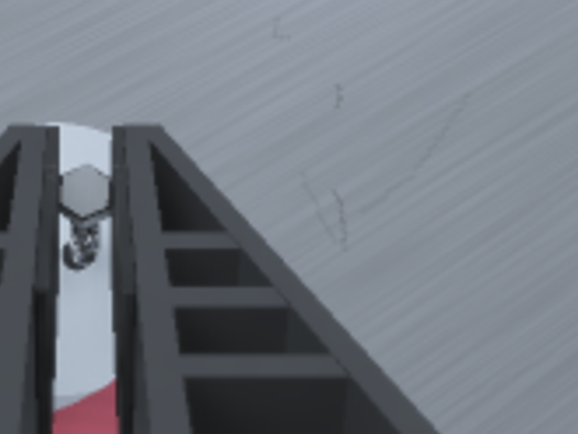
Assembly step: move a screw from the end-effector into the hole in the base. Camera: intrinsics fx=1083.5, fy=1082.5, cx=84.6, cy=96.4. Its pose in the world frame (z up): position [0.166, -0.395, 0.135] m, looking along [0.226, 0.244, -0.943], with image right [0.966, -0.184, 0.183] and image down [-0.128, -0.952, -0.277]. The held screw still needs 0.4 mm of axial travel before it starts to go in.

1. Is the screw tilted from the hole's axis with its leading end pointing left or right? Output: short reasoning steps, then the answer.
Leading end at (85, 252)
20 mm back along its center line: (85, 201)
If it were straight, that would be at (127, 202)
The difference has a component of 41.9 px left
At about 10.89 px/mm, that's 41.9 / 10.89 = 3.8 mm
Its back end leans asin(3.8 / 20) = 11° that way, so its leading end points right
=> right
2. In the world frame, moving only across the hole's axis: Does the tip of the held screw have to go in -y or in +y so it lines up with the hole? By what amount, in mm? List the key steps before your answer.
Move right ≈ -0.9 mm, along [0.98, -0.20, -0.01]
Move down in the image ≈ 0.3 mm, along [-0.20, -0.98, 0.08]
y: -0.9 × -0.2 + 0.3 × -0.98 = -0.1 mm
=> -y, 0.1 mm
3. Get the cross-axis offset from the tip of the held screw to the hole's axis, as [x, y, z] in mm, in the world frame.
[-0.9, -0.1, 0.0]
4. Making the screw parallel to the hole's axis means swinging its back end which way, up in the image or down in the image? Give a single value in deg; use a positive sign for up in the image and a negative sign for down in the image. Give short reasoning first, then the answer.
Leading end at (85, 252)
20 mm back along its center line: (85, 201)
If it were straight, that would be at (127, 202)
The difference has a component of 0.0 px up in the image
At about 10.74 px/mm, that's 0.0 / 10.74 = 0.0 mm
Its back end leans asin(0.0 / 20) = 0° that way
=> 0
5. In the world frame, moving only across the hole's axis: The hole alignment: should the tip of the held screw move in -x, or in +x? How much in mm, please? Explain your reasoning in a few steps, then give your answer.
Move right ≈ -0.9 mm, along [0.98, -0.20, -0.01]
Move down in the image ≈ 0.3 mm, along [-0.20, -0.98, 0.08]
x: -0.9 × 0.98 + 0.3 × -0.2 = -0.9 mm
=> -x, 0.9 mm
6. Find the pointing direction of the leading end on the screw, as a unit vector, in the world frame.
[0.16, -0.12, -0.98]
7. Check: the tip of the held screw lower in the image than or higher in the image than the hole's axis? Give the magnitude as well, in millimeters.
higher, 0.3 mm
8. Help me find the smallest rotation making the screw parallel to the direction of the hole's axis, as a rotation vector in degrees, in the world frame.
[2, 11, -1]
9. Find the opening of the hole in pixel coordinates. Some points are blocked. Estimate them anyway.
(76, 255)
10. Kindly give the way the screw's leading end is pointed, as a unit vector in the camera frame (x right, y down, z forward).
[0.00, 0.36, 0.93]
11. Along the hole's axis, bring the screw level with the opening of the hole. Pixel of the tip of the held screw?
(84, 253)
